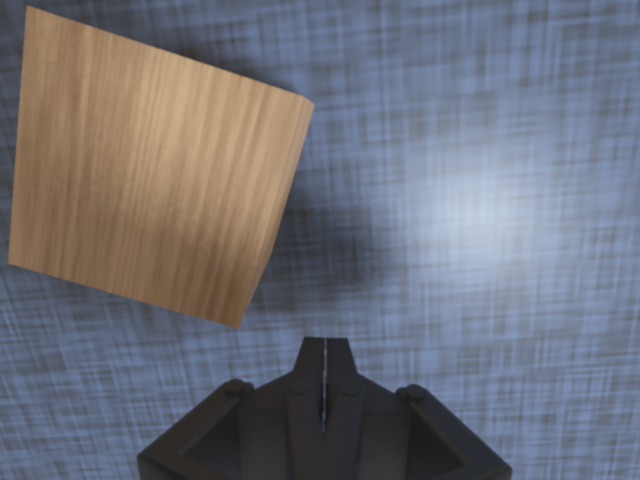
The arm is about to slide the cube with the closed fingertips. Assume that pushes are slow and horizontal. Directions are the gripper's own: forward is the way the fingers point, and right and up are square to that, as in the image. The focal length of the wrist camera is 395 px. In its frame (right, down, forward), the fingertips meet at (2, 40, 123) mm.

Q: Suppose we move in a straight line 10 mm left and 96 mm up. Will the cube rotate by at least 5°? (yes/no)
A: yes
